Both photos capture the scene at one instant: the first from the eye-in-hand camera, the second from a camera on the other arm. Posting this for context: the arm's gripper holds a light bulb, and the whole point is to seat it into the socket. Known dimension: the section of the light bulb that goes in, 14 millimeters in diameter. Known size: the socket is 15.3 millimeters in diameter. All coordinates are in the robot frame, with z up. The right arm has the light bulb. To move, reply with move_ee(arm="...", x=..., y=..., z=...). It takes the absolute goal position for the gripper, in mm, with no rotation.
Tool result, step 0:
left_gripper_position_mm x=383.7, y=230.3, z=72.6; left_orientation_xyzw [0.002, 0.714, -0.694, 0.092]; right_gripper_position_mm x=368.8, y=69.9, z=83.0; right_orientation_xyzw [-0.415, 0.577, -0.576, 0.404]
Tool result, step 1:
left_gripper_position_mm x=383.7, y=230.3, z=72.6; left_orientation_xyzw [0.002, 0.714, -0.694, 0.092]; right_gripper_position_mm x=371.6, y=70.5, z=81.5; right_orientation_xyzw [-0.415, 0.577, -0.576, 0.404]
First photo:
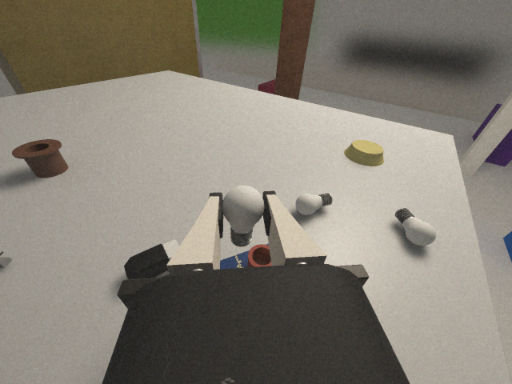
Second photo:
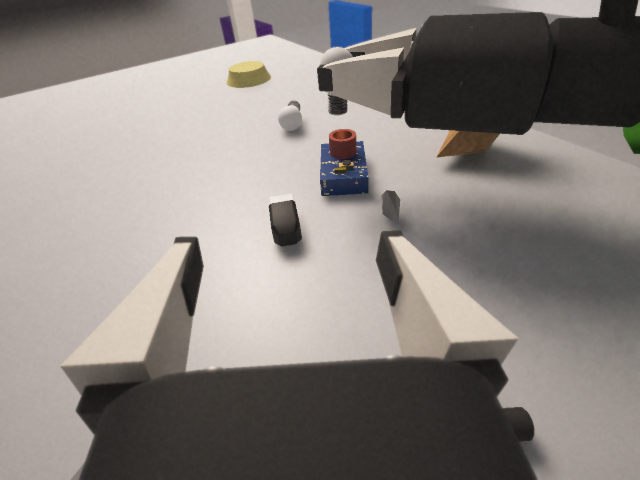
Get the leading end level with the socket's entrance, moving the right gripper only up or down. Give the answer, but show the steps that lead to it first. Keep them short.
Now at x=371.6, y=70.5, z=81.5
Move by x=0.0, y=0.0, z=-25.1
x: 371.6 + 0.0 = 371.6
y: 70.5 + 0.0 = 70.5
z: 81.5 - 25.1 = 56.4
Answer: move_ee(arm="right", x=371.6, y=70.5, z=56.4)
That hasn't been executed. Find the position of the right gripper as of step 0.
x=368.8, y=69.9, z=83.0
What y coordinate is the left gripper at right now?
230.3
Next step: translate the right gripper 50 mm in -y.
move_ee(arm="right", x=371.6, y=20.5, z=81.5)
